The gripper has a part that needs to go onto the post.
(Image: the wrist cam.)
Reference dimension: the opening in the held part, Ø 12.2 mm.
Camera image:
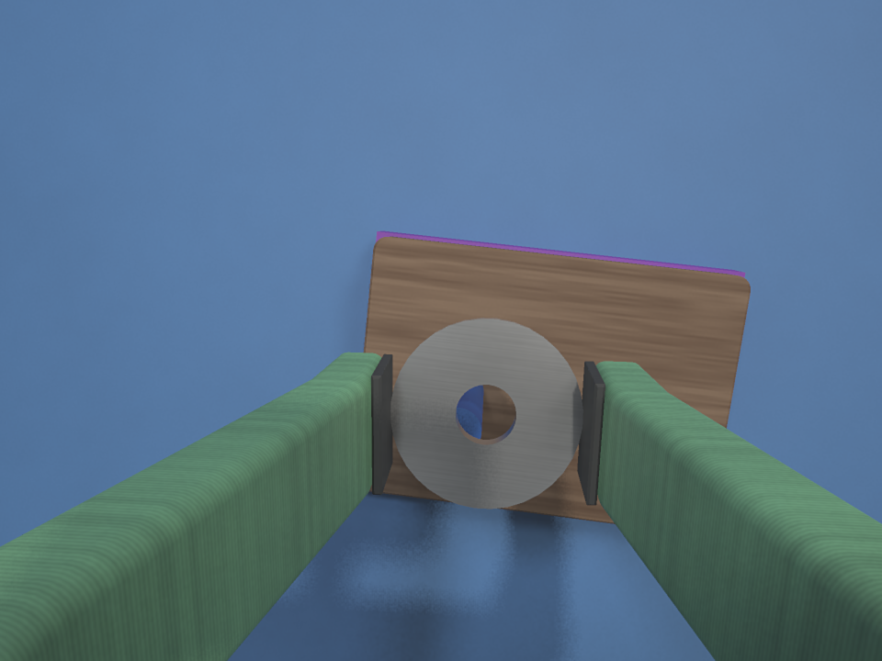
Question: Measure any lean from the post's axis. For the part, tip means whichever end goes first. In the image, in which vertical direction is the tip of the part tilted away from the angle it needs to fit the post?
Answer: Down

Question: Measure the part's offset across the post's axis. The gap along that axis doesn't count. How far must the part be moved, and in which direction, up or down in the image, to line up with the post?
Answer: 9.2 mm down

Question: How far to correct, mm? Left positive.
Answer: 6.7 mm
